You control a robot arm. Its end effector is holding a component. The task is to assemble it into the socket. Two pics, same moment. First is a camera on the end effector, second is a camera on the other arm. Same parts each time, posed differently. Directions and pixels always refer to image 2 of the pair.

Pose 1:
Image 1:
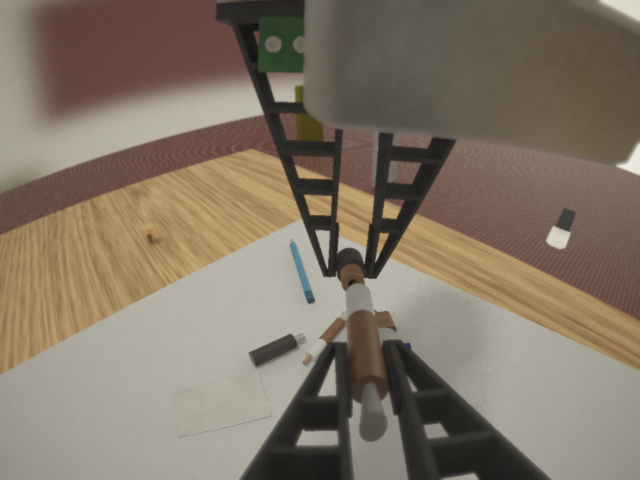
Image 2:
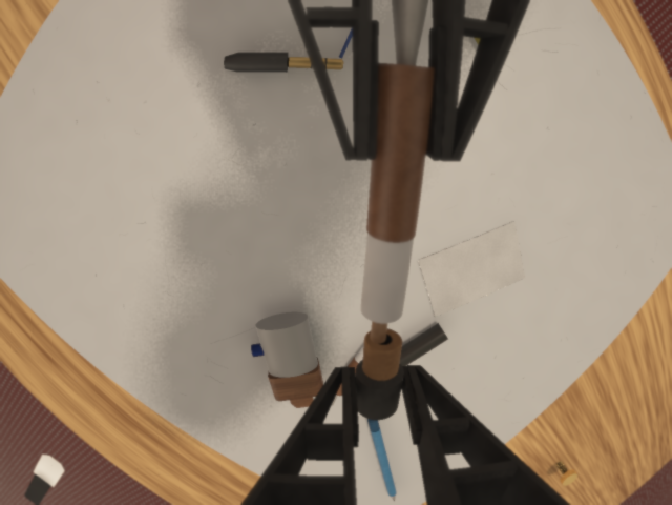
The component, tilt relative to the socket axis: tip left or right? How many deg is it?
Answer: 2° left

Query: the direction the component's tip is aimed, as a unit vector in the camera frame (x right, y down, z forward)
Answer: [-0.03, 0.87, 0.49]

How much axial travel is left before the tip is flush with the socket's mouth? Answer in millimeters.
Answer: 0.2 mm

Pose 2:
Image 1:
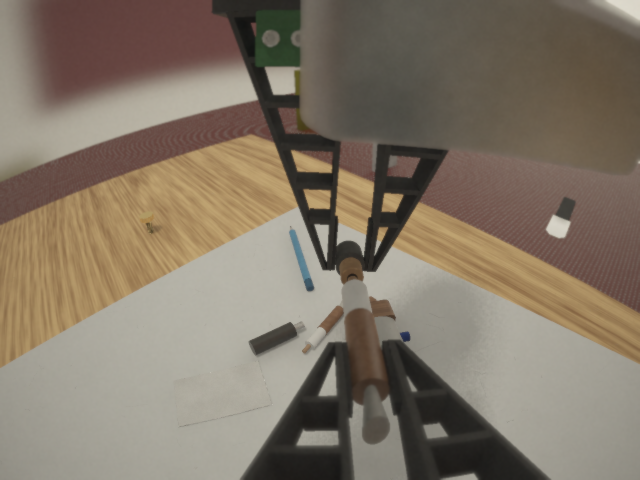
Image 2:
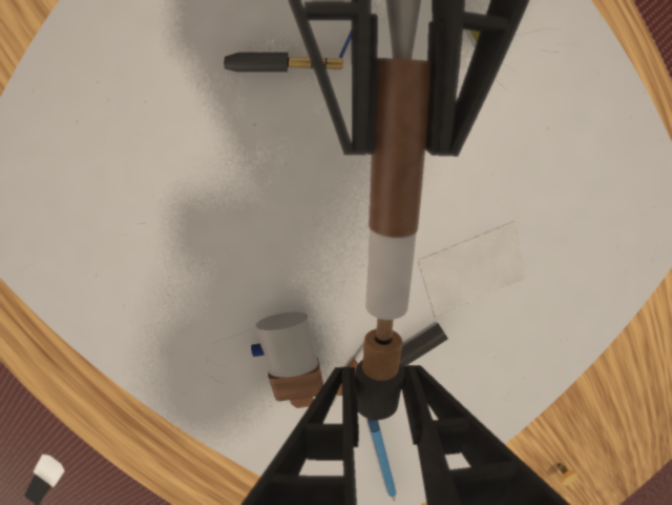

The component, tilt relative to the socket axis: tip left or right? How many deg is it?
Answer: 0°

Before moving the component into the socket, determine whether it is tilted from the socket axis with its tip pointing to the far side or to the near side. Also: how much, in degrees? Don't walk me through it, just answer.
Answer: 0°

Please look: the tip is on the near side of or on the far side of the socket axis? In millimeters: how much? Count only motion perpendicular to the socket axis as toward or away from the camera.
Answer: 0.0 mm

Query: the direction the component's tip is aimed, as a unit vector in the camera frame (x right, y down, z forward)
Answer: [0.00, 0.88, 0.48]

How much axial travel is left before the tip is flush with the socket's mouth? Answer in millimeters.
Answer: 1.1 mm

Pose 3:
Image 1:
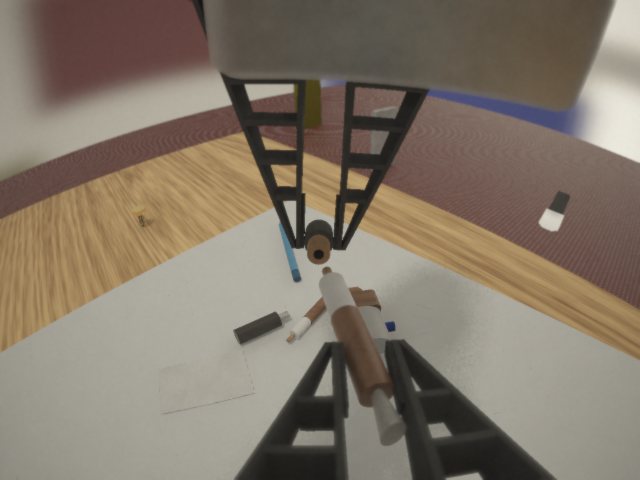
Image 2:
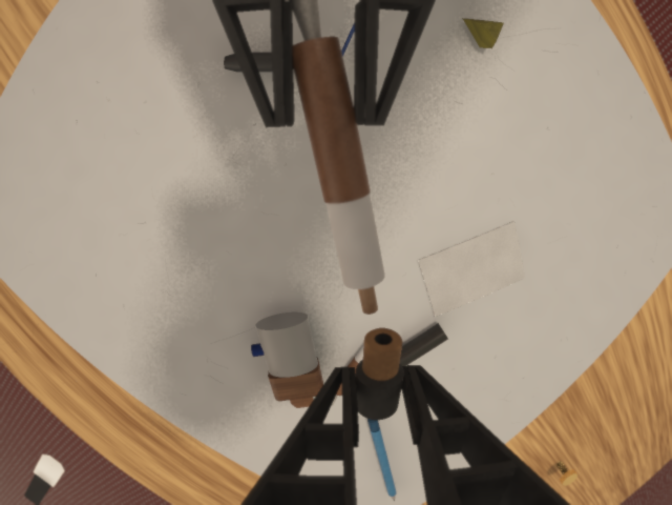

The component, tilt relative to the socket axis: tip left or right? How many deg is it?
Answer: 13° right

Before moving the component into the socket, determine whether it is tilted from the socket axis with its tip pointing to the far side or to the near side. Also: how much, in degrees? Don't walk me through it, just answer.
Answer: 4° to the near side

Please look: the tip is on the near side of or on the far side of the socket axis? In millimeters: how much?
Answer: 3.1 mm to the far side

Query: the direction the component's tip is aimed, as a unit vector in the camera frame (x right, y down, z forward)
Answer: [0.21, 0.90, 0.38]

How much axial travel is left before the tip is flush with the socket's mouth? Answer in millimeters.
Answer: 5.4 mm

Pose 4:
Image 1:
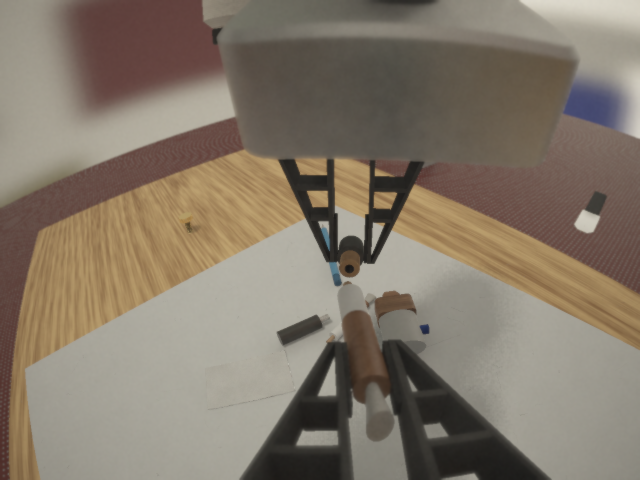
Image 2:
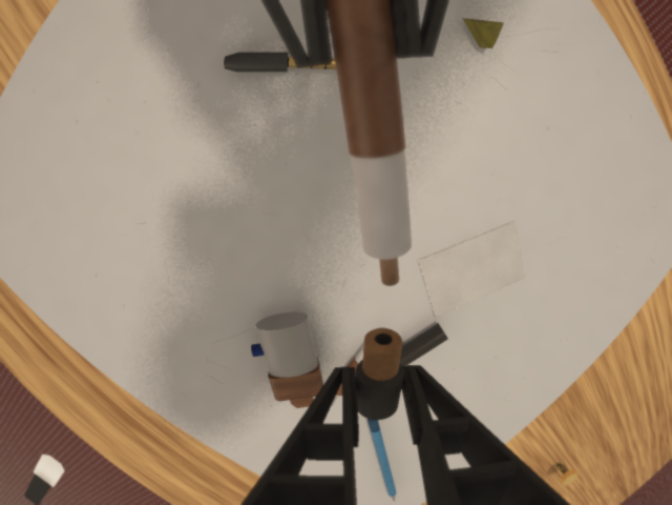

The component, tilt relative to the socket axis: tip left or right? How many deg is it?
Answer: 8° right

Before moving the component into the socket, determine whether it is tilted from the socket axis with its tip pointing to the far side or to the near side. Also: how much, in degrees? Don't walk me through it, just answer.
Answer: 5° to the far side

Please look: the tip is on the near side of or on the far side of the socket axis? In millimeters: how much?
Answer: 1.7 mm to the near side

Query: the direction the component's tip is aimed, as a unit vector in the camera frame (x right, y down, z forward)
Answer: [0.15, 0.84, 0.53]

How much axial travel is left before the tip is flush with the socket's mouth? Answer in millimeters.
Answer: 16.5 mm

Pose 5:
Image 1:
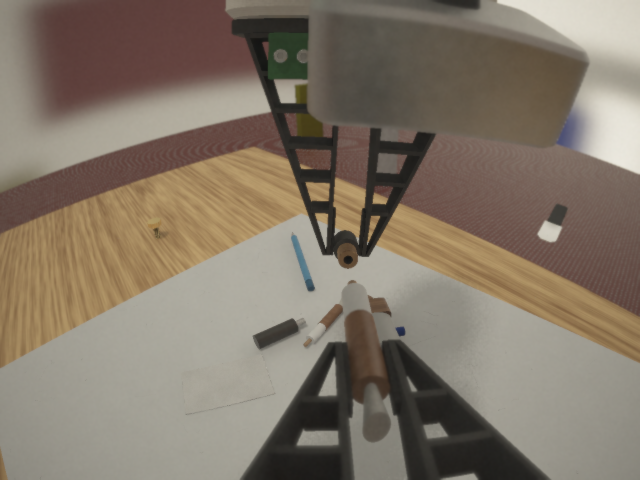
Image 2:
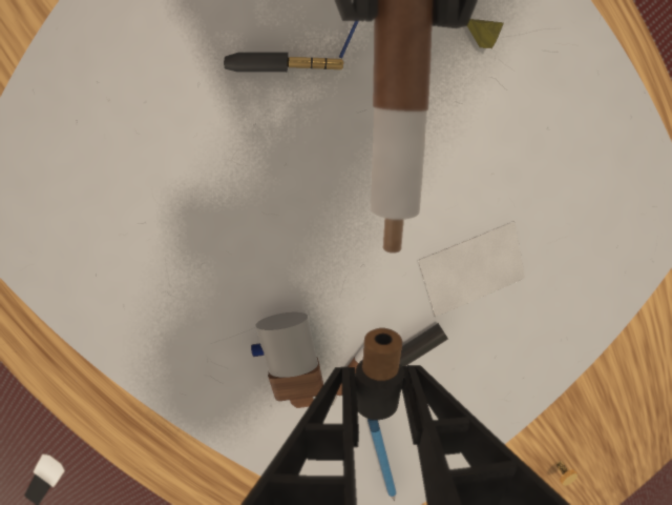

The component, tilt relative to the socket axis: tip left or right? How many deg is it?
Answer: 0°

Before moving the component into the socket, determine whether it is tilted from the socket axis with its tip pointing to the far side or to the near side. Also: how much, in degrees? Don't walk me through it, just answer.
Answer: 0°

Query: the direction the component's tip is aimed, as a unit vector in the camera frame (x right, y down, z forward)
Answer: [0.00, 0.87, 0.48]

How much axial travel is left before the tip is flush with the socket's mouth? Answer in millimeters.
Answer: 22.6 mm
